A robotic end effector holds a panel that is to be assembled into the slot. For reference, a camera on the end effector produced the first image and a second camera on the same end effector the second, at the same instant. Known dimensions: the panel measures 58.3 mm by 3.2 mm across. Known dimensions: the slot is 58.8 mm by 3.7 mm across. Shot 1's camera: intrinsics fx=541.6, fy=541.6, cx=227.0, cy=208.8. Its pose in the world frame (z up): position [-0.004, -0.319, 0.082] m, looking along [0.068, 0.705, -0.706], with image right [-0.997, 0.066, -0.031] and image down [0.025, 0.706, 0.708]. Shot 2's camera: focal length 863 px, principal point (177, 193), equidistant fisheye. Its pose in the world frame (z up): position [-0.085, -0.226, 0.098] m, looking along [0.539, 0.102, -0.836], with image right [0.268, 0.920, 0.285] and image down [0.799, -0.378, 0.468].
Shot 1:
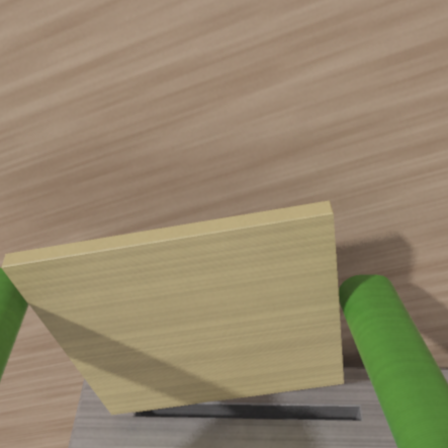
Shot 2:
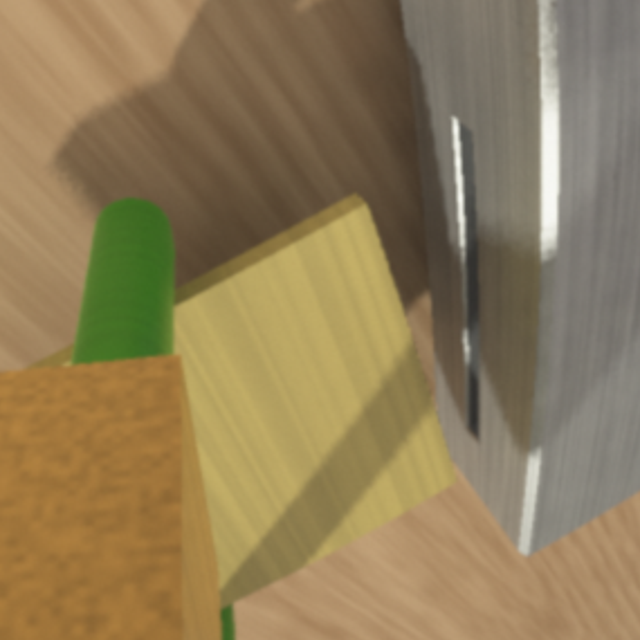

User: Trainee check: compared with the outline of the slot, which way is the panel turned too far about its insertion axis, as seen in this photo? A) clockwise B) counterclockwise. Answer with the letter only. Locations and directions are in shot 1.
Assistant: B
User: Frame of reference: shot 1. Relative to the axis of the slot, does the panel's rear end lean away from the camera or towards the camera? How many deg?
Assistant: 0°
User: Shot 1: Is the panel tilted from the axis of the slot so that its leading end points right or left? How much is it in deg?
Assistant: right, 9°
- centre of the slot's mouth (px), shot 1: (247, 410)
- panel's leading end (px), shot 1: (225, 393)
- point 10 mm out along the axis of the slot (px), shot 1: (247, 393)
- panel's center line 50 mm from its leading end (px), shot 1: (176, 269)
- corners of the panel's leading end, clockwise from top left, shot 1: (113, 403), (341, 372), (343, 384), (112, 415)
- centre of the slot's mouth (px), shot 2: (471, 304)
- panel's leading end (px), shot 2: (416, 358)
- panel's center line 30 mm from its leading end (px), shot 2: (231, 459)
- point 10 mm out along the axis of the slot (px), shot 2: (410, 332)
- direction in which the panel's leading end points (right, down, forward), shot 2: [0.88, -0.47, 0.04]
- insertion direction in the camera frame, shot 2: [0.93, -0.35, 0.12]
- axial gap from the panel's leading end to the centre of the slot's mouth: 9.4 mm
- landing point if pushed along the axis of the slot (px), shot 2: (471, 332)
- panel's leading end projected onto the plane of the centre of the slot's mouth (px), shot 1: (226, 410)
